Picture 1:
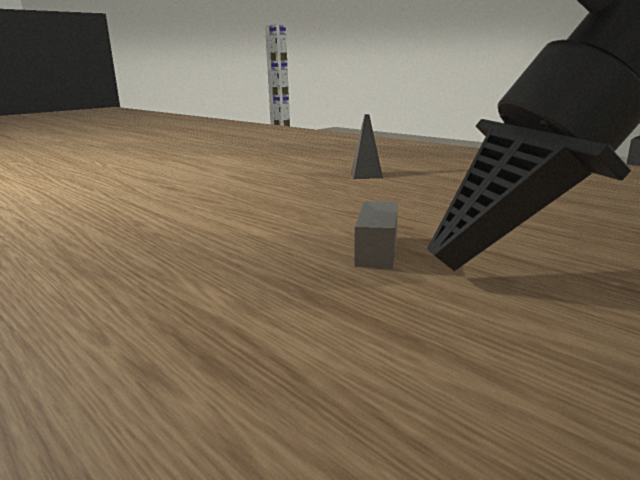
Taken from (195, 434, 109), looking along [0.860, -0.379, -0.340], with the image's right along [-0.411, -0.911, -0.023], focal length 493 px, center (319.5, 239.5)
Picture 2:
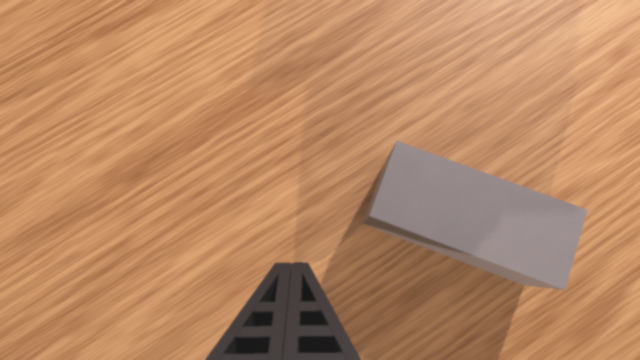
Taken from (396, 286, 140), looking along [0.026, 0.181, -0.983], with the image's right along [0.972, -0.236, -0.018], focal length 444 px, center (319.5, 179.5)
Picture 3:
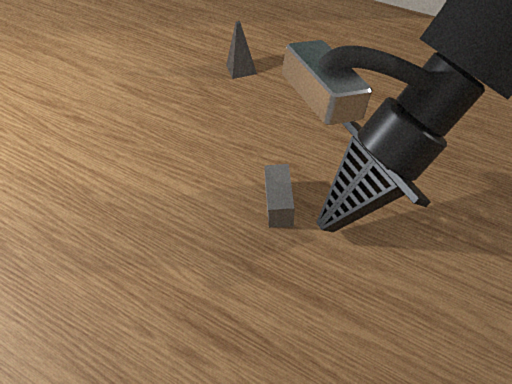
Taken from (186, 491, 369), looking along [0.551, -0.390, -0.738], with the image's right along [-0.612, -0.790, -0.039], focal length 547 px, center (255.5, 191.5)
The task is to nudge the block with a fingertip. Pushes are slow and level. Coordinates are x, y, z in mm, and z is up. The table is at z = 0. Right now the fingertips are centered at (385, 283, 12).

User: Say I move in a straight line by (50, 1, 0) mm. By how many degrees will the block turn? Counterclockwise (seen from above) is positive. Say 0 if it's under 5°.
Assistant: 0

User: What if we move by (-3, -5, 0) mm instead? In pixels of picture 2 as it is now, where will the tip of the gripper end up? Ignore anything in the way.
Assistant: (288, 305)

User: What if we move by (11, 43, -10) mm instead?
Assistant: (300, 142)
